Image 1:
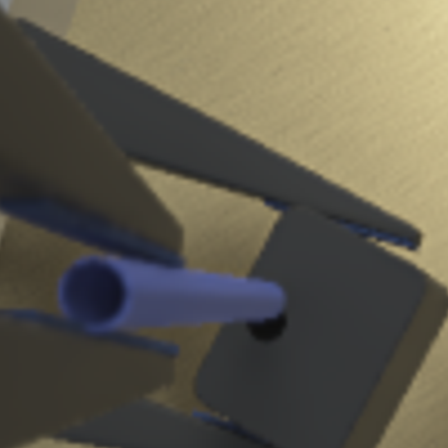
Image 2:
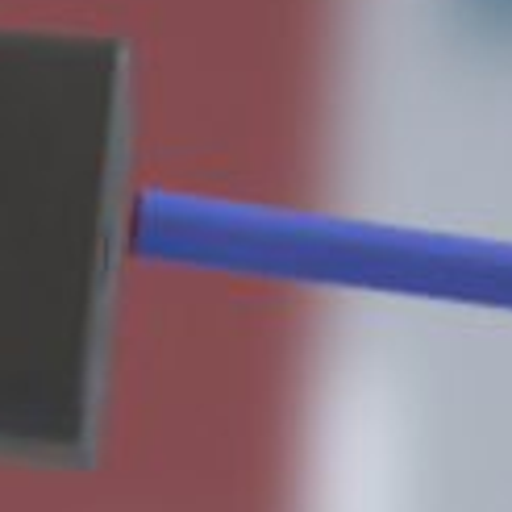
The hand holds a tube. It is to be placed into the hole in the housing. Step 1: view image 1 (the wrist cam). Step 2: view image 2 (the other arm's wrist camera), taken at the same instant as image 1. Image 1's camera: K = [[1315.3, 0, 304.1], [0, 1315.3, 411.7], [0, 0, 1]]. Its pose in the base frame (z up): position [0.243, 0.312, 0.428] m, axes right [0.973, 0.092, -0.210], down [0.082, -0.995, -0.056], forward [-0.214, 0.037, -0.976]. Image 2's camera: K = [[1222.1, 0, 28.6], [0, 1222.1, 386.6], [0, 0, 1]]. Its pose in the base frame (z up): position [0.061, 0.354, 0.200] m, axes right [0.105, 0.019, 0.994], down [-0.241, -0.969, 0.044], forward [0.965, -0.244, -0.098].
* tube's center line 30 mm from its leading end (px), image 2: [428, 264]
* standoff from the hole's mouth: 2.4 mm
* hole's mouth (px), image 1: [266, 321]
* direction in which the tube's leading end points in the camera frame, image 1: [0.10, -0.08, 0.99]
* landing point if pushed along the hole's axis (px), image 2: [109, 220]
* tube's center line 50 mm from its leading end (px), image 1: [222, 298]
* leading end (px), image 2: [134, 222]
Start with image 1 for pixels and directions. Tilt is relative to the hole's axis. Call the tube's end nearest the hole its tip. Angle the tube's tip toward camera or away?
toward
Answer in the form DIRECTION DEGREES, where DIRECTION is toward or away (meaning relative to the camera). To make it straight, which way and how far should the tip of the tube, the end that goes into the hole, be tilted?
toward 9
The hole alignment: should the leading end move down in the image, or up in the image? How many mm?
down, 3.7 mm
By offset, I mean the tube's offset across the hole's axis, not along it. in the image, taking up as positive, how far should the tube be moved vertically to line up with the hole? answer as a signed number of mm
-3.7 mm
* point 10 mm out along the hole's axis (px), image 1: [251, 317]
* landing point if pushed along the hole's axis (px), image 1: [269, 301]
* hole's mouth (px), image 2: [106, 257]
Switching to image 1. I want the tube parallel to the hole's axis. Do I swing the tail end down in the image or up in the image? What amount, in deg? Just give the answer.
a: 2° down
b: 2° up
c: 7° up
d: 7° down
b
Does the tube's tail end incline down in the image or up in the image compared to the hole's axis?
down
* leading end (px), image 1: [266, 300]
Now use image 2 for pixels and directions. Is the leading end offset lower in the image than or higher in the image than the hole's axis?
higher
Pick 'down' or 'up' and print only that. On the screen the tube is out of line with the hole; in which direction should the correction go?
down
